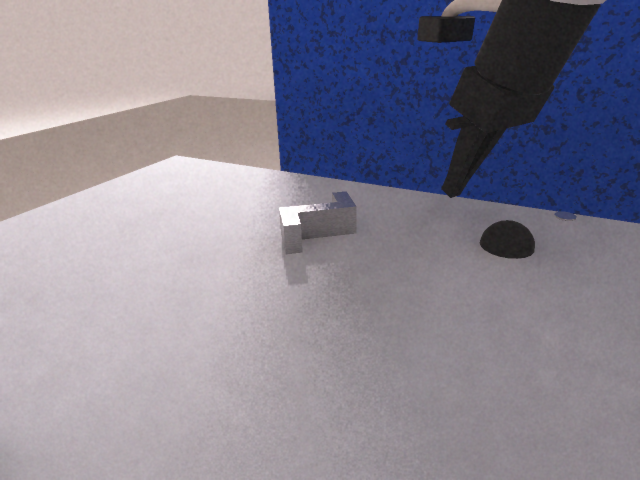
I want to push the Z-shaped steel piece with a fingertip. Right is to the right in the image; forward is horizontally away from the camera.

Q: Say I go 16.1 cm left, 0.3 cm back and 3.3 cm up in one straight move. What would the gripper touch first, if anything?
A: Nothing
